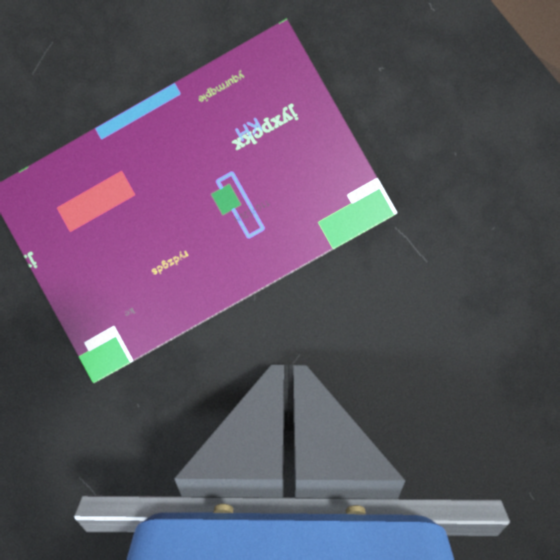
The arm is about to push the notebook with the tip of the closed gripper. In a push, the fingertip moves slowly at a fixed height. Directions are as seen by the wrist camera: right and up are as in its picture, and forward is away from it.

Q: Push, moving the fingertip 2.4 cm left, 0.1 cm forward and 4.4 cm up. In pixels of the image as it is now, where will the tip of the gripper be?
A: [226, 258]

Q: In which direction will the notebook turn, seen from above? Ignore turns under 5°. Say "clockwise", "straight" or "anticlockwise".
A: straight

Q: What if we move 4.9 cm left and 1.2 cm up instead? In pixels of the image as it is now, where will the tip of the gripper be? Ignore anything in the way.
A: [159, 344]

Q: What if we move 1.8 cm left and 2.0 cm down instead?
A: [240, 426]

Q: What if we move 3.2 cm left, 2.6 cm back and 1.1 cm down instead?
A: [189, 431]
